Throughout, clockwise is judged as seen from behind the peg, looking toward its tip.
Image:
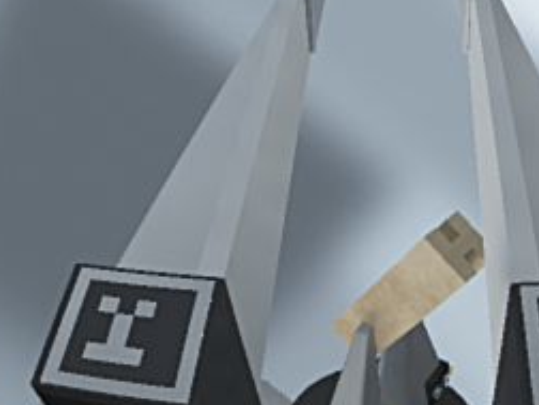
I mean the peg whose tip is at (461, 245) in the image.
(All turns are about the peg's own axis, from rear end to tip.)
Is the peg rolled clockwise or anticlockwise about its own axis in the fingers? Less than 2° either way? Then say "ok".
Anticlockwise
